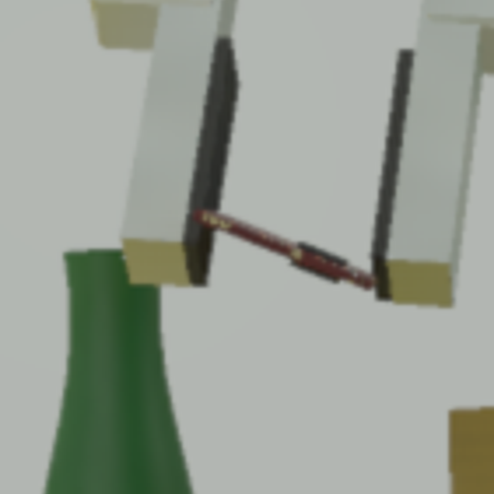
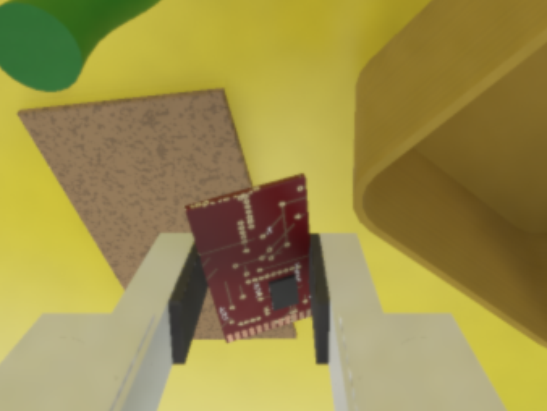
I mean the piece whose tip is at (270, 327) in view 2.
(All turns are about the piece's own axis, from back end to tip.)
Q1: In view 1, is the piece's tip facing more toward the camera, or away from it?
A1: Toward
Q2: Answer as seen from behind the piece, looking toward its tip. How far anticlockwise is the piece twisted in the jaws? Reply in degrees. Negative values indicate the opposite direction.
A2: 18
